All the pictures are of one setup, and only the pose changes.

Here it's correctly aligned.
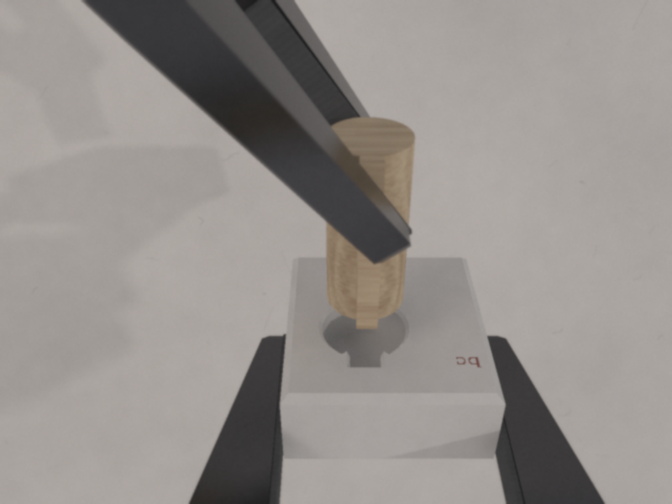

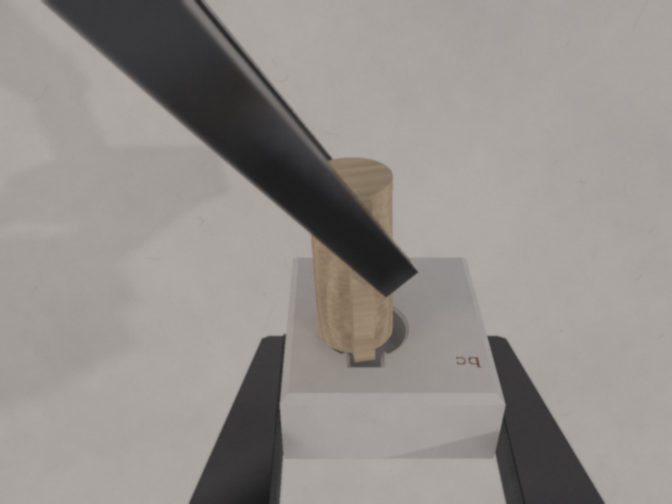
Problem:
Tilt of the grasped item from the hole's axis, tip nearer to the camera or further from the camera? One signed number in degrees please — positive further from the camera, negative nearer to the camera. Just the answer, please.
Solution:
-1

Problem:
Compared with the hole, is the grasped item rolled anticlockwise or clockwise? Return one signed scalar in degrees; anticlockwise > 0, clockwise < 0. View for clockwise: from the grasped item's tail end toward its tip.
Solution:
9

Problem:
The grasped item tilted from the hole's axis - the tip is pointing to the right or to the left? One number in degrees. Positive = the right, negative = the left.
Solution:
3

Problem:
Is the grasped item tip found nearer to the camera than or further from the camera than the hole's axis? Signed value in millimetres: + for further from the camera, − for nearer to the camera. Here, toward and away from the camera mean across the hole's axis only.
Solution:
-1.2
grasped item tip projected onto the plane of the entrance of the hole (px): (355, 330)

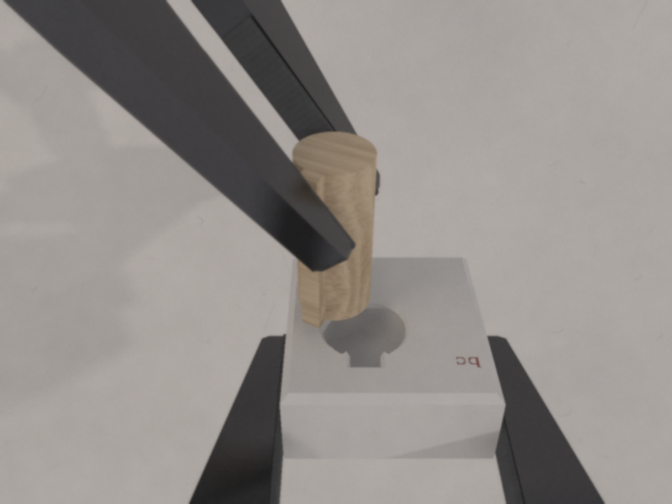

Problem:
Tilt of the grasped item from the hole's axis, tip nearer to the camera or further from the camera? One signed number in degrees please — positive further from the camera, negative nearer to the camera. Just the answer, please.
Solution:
3

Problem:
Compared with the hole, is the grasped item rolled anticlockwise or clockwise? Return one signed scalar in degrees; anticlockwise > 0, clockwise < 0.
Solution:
-28

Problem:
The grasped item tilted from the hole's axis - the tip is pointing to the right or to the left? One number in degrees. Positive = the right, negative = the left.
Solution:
0

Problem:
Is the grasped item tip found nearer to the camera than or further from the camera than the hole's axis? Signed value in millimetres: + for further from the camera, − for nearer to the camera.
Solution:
5.8
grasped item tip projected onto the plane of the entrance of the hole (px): (334, 306)

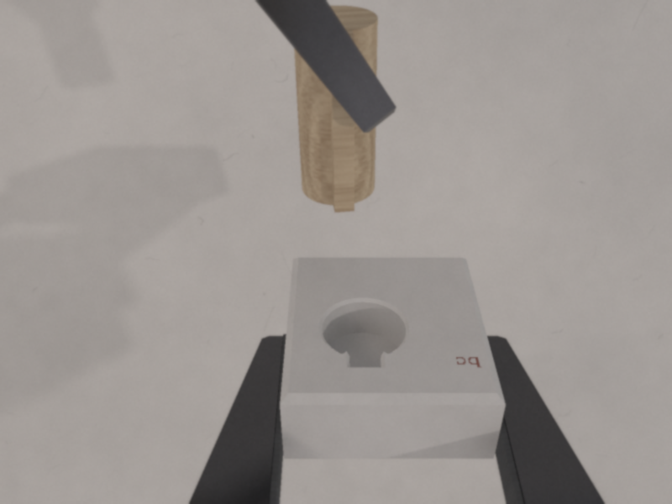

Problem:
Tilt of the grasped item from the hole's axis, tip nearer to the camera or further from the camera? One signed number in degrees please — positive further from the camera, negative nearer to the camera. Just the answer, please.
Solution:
1

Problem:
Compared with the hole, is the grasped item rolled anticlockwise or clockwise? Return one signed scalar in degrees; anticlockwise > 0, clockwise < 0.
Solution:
7

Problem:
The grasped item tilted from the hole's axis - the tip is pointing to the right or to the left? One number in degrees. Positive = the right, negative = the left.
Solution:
1

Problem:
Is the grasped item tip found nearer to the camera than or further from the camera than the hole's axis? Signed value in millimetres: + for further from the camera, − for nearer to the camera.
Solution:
16.9
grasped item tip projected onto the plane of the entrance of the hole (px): (338, 273)

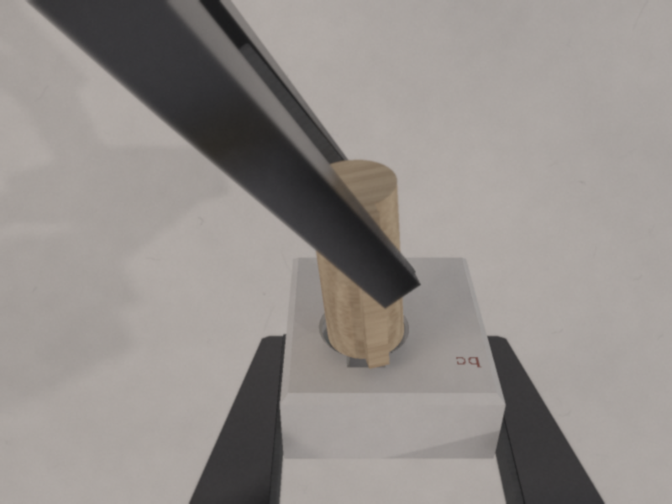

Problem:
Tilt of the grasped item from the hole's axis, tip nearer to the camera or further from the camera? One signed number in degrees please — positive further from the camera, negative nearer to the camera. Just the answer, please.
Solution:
3

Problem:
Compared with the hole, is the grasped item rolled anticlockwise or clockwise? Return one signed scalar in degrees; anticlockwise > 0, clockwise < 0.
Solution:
13

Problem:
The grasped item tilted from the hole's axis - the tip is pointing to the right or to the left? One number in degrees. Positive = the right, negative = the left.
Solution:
5

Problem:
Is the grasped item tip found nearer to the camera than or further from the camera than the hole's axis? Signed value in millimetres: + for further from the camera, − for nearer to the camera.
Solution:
-3.9
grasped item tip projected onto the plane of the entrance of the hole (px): (365, 340)

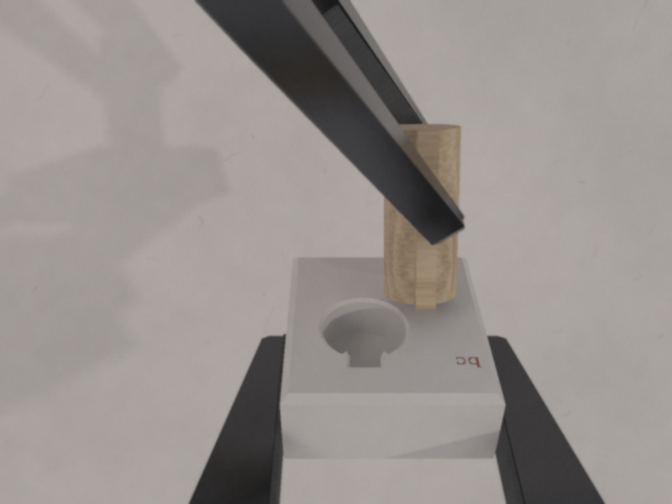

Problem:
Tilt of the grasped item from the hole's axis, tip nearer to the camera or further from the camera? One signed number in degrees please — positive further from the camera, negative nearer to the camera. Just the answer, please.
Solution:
-20

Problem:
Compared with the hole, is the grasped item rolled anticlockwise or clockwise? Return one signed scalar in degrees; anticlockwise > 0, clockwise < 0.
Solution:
0

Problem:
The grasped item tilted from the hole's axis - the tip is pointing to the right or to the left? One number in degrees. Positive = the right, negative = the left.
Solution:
3

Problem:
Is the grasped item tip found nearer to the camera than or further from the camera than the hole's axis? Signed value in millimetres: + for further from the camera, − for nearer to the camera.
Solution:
7.7
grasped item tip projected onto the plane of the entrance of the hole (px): (418, 304)

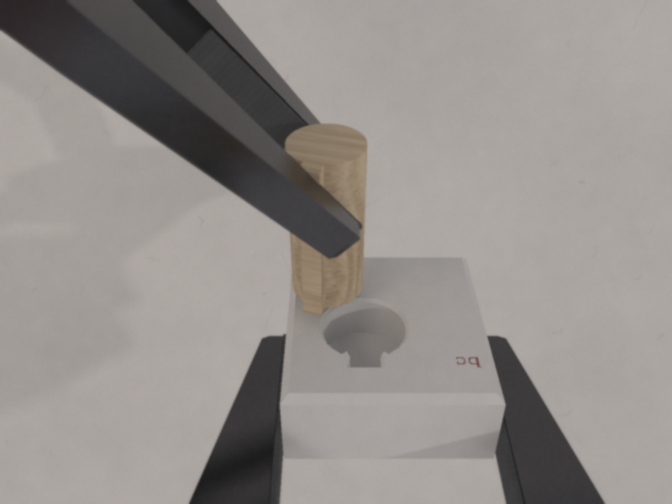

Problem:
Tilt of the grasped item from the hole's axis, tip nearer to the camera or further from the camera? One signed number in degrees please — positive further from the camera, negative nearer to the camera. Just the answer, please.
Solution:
4

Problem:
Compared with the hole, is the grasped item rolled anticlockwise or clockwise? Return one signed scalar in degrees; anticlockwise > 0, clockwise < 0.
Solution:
-17

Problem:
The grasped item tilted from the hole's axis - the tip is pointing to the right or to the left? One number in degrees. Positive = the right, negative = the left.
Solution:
0

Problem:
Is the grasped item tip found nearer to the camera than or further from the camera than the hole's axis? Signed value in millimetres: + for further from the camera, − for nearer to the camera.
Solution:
10.0
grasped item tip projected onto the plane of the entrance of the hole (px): (327, 293)
